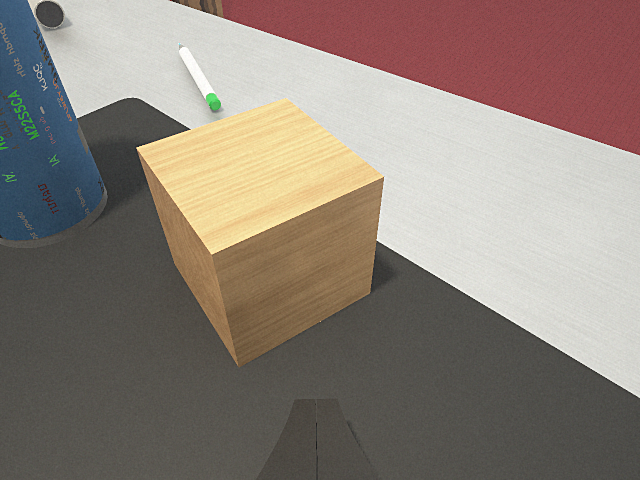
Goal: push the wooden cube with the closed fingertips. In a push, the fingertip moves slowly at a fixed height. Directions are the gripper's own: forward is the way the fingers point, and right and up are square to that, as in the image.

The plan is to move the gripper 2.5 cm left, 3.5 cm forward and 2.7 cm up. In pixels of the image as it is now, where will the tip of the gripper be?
[242, 296]

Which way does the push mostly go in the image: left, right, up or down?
up

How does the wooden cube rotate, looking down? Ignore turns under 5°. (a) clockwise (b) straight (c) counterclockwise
a
